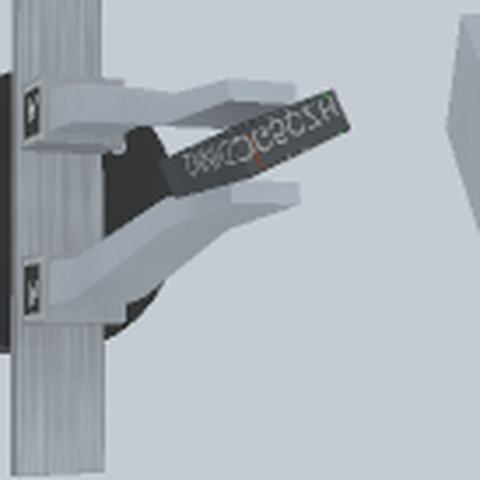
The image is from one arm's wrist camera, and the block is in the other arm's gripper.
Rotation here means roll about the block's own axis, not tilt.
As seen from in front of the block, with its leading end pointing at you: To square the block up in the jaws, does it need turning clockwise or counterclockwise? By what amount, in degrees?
clockwise, 25°
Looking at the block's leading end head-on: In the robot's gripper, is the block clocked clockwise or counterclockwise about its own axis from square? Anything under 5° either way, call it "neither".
counterclockwise
